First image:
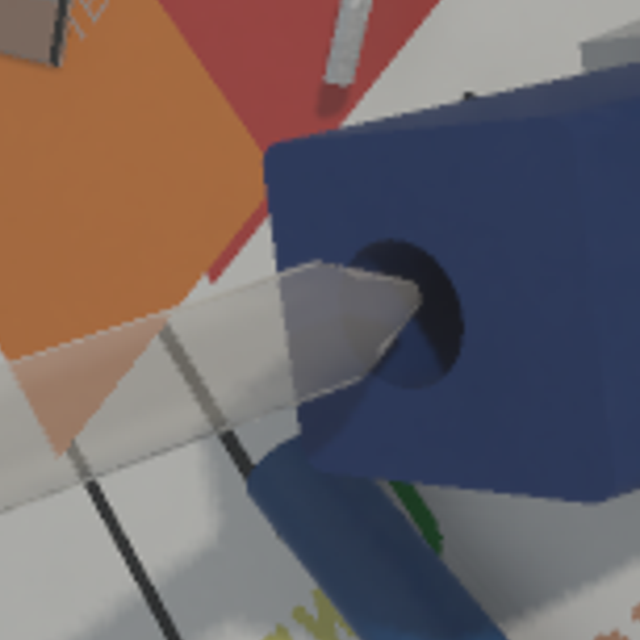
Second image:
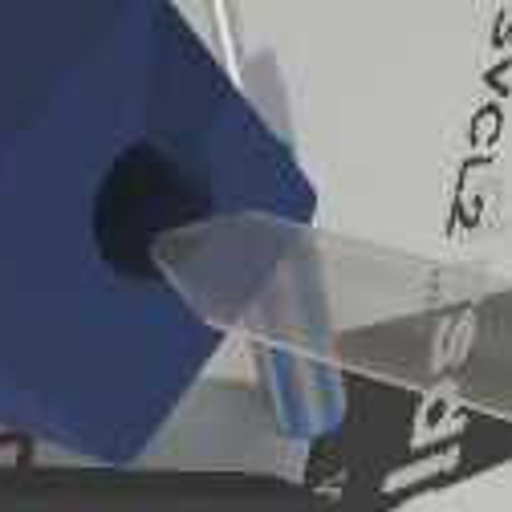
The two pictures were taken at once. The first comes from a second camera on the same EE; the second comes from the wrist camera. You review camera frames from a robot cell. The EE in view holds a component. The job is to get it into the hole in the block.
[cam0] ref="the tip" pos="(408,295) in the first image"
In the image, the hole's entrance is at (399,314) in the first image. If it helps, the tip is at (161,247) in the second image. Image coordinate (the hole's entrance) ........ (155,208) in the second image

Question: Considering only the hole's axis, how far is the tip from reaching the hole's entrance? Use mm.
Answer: 1.4 mm

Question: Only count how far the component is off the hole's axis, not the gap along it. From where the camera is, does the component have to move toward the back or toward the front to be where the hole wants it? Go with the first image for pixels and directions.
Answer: back

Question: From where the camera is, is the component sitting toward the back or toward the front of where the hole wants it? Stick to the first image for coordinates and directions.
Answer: front

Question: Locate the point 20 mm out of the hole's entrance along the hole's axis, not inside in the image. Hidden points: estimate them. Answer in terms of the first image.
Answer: (229,361)

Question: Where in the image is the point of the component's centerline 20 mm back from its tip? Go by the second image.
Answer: (317,293)

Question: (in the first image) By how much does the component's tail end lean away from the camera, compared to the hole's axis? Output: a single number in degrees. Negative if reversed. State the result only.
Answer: -1.1

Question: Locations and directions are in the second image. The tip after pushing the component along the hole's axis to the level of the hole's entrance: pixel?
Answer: (150,244)

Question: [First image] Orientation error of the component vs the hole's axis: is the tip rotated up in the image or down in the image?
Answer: Up

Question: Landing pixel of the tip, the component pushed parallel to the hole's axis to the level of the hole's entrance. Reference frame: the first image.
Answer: (420,292)

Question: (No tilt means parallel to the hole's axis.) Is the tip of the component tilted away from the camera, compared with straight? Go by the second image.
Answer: Yes
